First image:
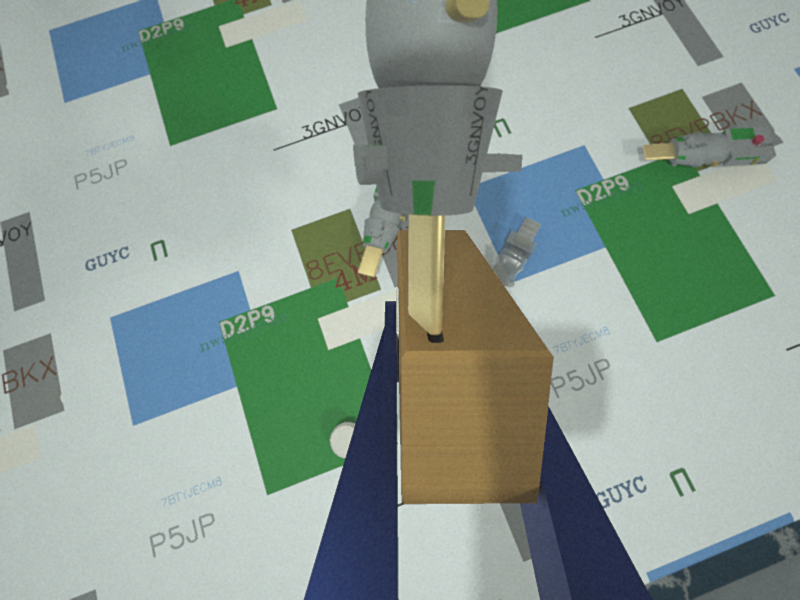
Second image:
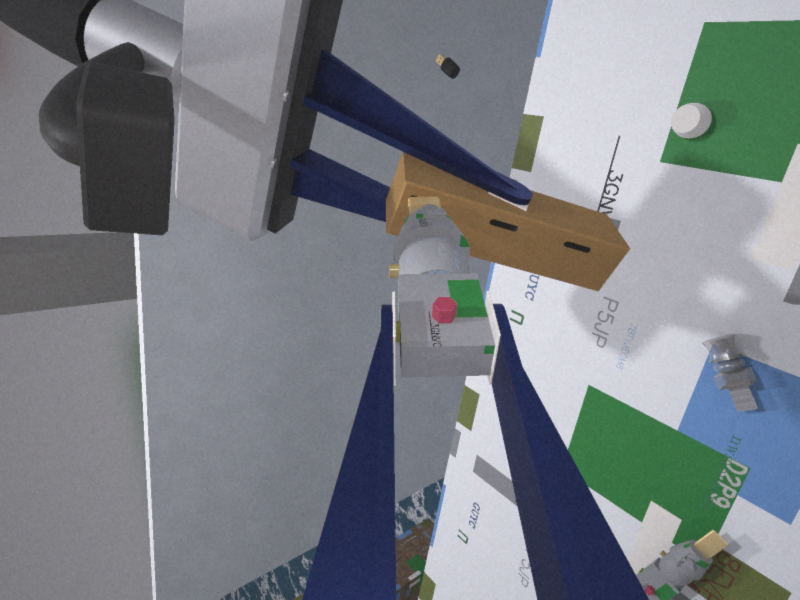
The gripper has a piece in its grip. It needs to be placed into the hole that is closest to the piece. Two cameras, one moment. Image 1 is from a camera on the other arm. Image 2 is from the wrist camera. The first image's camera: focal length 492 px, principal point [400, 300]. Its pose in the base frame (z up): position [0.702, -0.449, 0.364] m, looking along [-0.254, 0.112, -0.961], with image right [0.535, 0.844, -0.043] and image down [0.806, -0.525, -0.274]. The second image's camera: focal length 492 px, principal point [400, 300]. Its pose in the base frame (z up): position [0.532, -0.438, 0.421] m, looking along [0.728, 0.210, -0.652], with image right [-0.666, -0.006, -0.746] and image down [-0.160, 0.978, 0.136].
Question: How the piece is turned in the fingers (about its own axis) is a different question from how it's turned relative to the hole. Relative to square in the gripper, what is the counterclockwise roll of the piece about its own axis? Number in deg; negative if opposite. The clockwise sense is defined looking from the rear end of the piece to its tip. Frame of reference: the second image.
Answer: 0
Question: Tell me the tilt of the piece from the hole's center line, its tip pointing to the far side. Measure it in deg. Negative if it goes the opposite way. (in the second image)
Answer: 0
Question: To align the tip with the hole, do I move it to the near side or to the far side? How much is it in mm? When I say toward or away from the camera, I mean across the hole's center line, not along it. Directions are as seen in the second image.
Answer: far side, 2 mm
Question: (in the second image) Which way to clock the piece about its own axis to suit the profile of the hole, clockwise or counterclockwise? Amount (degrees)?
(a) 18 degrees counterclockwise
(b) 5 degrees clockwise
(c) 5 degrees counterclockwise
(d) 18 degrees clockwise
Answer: d
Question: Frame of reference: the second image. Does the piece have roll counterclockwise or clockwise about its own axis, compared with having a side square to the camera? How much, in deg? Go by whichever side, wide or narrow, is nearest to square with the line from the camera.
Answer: clockwise, 9 degrees
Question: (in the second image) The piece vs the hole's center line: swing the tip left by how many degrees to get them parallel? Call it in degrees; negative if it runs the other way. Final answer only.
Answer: -1
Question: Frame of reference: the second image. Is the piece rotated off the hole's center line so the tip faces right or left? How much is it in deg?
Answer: left, 1 degree
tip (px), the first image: [424, 322]
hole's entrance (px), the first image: [433, 328]
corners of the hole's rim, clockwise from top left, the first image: [424, 316], [438, 316], [444, 342], [428, 343]
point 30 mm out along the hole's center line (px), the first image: [437, 171]
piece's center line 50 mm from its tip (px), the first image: [429, 32]
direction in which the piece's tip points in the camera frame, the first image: [0.00, 0.95, 0.32]
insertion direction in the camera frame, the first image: [0.00, 0.94, 0.33]
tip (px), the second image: [423, 199]
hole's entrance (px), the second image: [424, 202]
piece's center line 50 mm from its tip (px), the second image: [433, 268]
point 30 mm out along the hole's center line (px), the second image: [429, 239]
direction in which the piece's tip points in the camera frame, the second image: [-0.03, -0.64, 0.77]
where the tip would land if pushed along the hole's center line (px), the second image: [423, 197]
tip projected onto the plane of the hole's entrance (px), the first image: [424, 331]
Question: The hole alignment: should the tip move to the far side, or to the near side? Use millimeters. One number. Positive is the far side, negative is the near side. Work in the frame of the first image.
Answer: 1
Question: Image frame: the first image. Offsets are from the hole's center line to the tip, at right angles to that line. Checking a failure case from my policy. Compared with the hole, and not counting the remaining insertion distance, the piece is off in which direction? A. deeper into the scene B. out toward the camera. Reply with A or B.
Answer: B
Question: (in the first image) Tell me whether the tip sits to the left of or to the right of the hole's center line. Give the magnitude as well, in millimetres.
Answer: left, 2 mm
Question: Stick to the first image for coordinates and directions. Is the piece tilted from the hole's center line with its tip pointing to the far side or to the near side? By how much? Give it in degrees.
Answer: near side, 1 degree
